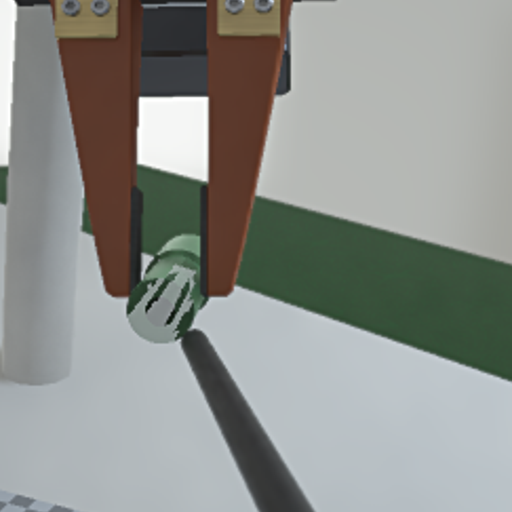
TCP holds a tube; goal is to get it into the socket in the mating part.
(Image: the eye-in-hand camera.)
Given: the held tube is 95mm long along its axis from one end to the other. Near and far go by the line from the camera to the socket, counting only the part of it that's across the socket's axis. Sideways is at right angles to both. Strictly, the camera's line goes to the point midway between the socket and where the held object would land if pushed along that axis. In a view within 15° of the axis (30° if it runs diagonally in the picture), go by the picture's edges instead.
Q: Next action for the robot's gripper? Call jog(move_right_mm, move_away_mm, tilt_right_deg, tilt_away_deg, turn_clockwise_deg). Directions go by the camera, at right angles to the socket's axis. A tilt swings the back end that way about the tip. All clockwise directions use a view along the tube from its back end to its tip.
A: jog(-10.7, 0.5, -13, 10, 0)
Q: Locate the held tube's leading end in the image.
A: [194, 342]
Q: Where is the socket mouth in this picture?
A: [160, 311]
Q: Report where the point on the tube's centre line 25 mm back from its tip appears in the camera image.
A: [212, 376]
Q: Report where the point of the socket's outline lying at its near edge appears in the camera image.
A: [166, 298]
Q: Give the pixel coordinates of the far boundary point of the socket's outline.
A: [153, 324]
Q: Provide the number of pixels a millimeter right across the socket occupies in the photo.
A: 4.0
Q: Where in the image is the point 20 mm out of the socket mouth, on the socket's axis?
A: [144, 337]
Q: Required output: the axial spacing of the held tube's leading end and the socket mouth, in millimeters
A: 10.0
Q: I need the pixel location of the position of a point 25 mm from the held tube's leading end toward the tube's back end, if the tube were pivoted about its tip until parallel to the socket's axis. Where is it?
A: [177, 382]
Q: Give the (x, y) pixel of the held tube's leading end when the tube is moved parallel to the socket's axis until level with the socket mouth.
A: [199, 329]
